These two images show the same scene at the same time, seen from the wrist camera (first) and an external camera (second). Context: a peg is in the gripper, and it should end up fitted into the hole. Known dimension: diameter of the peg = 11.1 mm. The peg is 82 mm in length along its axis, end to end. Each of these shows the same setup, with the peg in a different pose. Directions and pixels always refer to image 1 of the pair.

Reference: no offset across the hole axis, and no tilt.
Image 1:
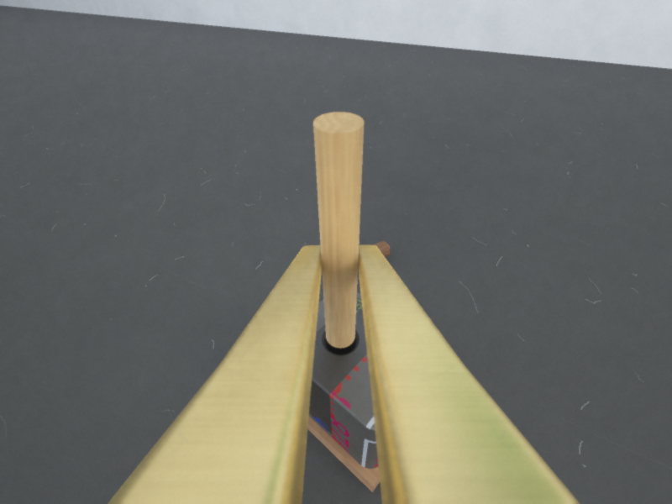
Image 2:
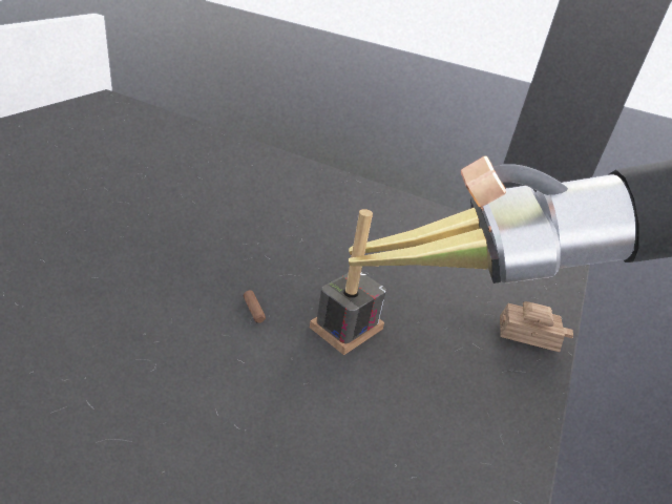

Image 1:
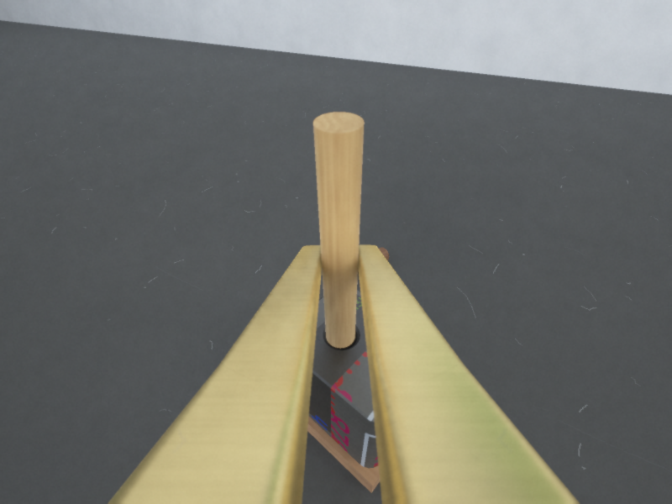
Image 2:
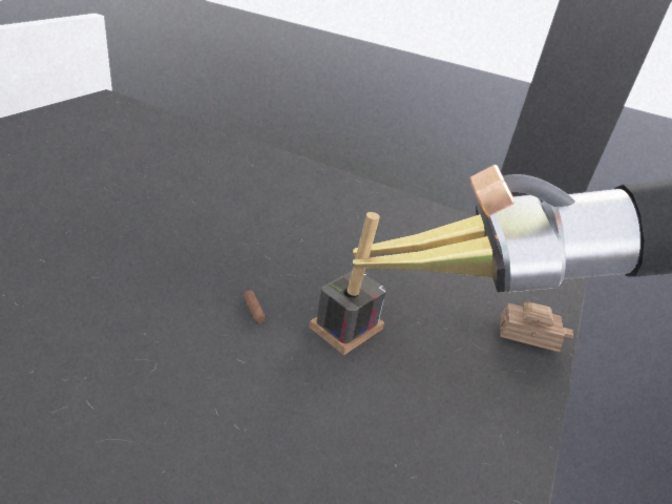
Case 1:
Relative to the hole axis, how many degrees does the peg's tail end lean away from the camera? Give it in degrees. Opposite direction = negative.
-2.9

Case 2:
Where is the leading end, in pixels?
[340, 335]

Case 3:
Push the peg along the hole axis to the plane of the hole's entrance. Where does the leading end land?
[340, 338]

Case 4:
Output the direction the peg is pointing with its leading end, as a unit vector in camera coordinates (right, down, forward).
[0.01, 0.73, 0.69]

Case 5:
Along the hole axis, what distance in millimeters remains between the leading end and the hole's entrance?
2.1 mm

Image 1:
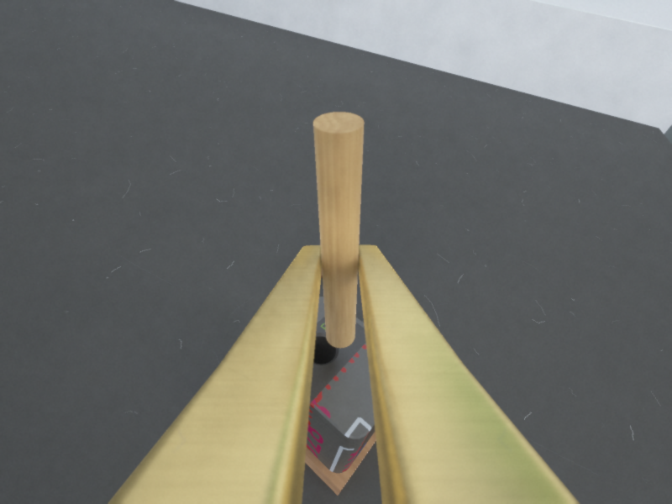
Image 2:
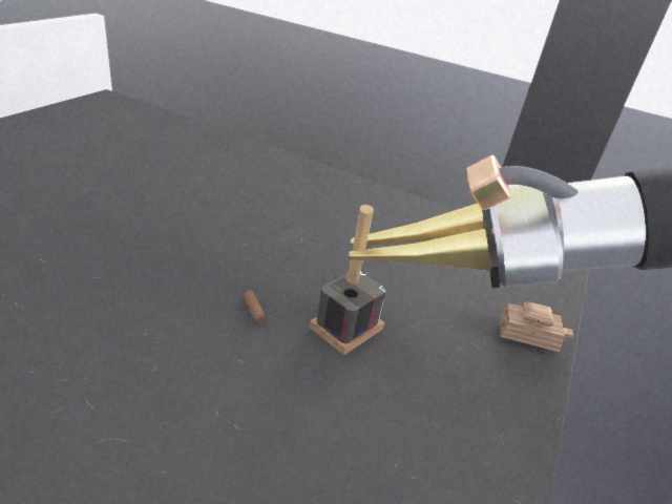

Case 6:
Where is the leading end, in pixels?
[340, 335]

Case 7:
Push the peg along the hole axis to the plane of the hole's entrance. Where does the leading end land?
[336, 349]

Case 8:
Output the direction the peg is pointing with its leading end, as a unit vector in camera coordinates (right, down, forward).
[0.01, 0.73, 0.69]

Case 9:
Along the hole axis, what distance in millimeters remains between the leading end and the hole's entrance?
10.4 mm

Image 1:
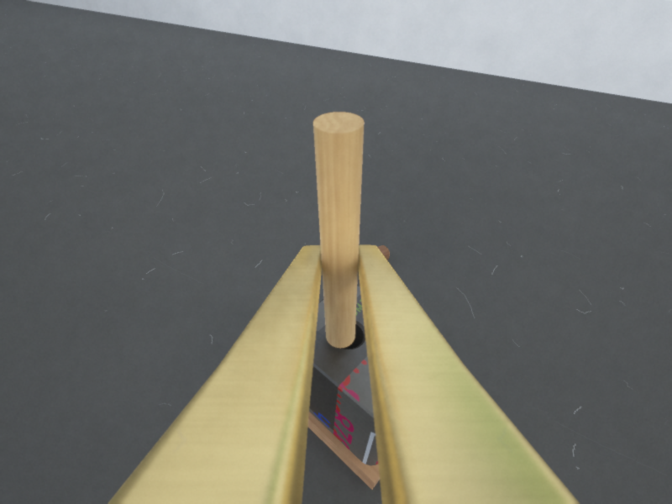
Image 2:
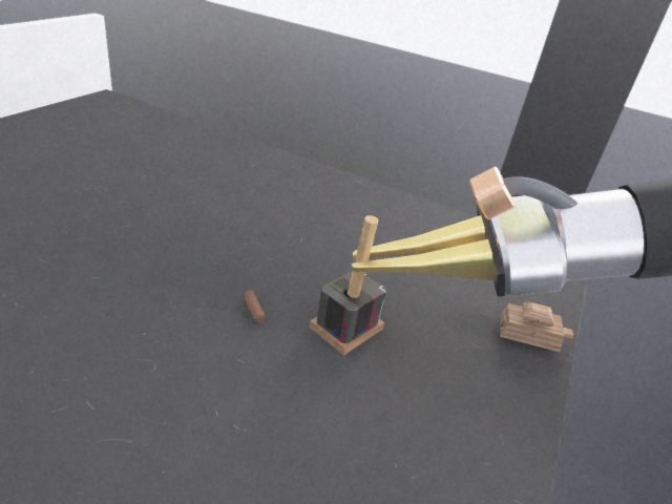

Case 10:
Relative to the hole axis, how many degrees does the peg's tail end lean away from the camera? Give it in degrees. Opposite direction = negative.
-2.2

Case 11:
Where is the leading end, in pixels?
[340, 335]

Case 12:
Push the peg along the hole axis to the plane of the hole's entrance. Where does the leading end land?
[340, 337]

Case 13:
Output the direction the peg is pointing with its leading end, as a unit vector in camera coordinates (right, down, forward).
[0.01, 0.73, 0.69]

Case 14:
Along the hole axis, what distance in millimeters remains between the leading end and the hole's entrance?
1.8 mm
